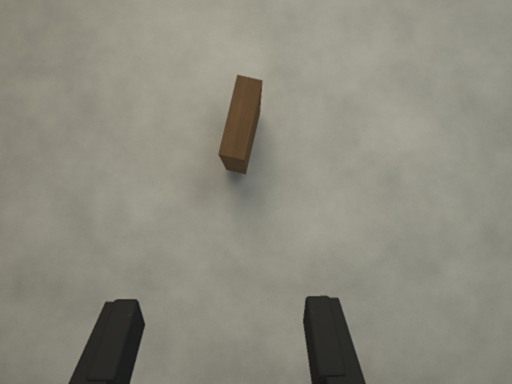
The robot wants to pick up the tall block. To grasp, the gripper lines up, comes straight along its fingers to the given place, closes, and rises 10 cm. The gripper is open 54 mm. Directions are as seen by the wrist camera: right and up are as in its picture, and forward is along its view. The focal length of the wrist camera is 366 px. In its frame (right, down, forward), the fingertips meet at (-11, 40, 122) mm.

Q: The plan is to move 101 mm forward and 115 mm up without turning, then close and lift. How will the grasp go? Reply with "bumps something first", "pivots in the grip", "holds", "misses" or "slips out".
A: misses

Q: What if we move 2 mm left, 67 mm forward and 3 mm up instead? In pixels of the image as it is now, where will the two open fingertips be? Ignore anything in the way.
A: (178, 262) and (282, 261)

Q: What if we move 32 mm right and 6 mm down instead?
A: (238, 329) and (399, 326)

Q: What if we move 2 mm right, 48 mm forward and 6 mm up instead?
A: (177, 264) and (293, 262)
